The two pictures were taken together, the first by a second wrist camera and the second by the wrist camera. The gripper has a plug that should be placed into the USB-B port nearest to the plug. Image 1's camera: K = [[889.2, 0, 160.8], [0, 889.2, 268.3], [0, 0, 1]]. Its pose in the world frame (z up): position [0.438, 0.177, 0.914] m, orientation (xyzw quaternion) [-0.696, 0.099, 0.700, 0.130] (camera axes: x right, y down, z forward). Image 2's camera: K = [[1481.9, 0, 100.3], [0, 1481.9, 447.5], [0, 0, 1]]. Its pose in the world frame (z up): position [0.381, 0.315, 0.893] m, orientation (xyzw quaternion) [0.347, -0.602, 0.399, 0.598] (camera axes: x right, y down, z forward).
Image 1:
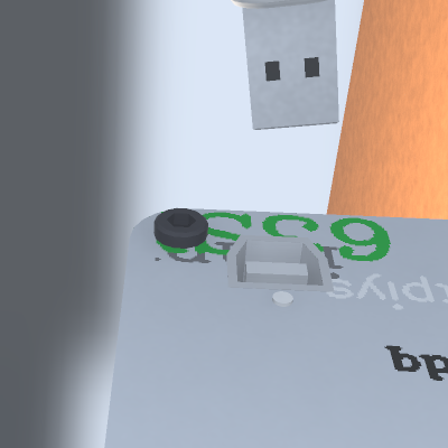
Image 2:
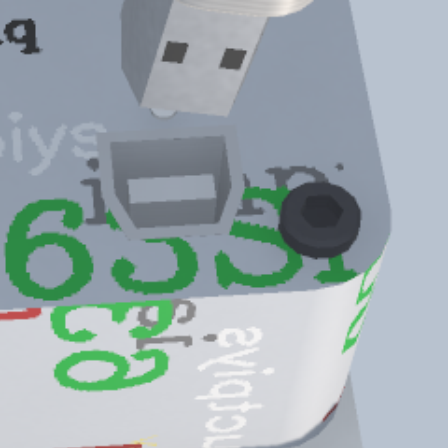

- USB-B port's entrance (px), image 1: (277, 262)
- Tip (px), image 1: (295, 113)
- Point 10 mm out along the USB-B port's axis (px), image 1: (287, 177)
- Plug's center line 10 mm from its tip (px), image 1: (288, 10)
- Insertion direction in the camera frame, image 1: [-0.03, 0.82, 0.57]
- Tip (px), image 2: (182, 67)
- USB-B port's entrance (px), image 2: (172, 182)
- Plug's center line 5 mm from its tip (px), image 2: (199, 14)
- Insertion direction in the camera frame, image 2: [0.00, 0.45, 0.89]
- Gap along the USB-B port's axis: 15.6 mm
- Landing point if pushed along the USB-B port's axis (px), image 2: (171, 212)
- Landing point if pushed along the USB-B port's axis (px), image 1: (278, 247)
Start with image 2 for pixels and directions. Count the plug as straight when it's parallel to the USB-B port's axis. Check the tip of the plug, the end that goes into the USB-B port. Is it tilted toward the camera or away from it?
Away from it
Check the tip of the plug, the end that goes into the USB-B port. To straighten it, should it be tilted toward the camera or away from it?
Toward the camera
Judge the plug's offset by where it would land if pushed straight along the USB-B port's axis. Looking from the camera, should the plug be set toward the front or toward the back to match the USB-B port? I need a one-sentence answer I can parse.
It should be set toward the back.
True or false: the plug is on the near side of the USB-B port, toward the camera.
True
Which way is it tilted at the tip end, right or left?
left
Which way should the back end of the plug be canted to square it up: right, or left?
It should be canted left.
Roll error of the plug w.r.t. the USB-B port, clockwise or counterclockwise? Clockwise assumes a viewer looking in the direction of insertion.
Clockwise
